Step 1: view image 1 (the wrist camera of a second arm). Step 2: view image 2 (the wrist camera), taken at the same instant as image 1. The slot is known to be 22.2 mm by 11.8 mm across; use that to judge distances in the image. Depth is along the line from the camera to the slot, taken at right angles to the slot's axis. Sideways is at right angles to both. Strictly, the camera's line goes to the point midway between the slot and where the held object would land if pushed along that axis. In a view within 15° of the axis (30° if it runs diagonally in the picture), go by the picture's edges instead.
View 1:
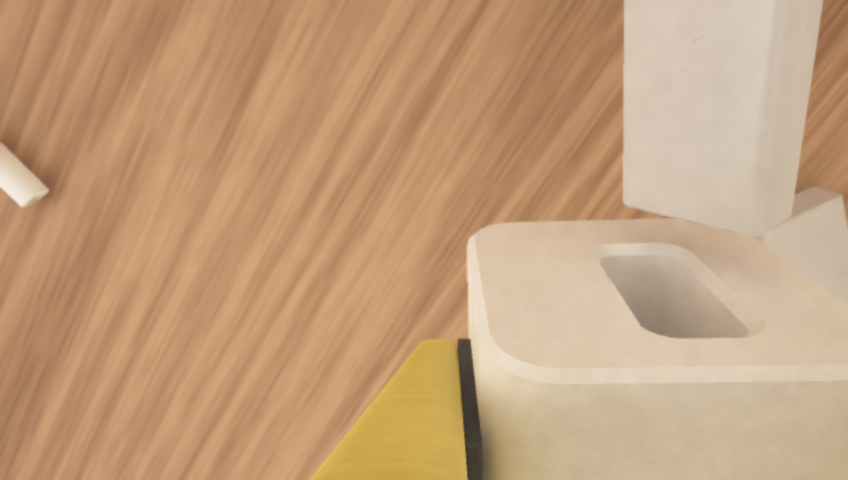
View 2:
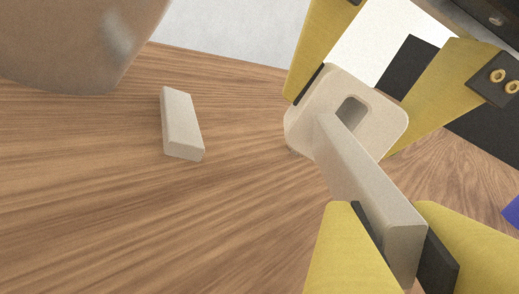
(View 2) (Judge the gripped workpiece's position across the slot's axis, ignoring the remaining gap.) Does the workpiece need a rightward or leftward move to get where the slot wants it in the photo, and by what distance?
Rightward, 10.2 mm

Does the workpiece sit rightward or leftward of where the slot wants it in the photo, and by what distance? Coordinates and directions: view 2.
Leftward, 10.2 mm

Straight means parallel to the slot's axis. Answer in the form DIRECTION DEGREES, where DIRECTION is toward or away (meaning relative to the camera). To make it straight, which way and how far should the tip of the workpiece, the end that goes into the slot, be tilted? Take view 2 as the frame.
away 5.9

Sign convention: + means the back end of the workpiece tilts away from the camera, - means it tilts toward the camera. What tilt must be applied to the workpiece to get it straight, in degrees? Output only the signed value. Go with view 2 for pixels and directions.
-5.9

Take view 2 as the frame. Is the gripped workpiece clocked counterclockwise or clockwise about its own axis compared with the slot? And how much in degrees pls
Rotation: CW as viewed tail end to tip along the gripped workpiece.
33.5 degrees counterclockwise

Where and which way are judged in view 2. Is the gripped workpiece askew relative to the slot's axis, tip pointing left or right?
left

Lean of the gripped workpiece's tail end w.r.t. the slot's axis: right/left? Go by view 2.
right

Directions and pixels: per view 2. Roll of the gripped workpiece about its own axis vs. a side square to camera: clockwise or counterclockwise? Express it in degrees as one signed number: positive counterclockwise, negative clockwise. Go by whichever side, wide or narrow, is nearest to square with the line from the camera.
-31.7
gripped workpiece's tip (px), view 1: (699, 210)
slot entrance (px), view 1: (665, 282)
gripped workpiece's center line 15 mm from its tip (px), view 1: (707, 101)
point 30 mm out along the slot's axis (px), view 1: (709, 34)
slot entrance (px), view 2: (344, 123)
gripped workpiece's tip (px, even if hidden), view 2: (323, 134)
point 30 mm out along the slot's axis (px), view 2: (363, 148)
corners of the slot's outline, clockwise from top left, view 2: (349, 94), (371, 109), (340, 149), (318, 136)
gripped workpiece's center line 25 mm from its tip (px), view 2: (340, 162)
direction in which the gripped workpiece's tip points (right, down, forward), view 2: [-0.05, -0.42, 0.91]
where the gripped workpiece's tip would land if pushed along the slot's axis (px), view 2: (321, 129)
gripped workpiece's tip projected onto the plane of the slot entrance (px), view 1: (690, 254)

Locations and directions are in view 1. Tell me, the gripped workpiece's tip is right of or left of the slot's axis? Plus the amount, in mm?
2.4 mm right
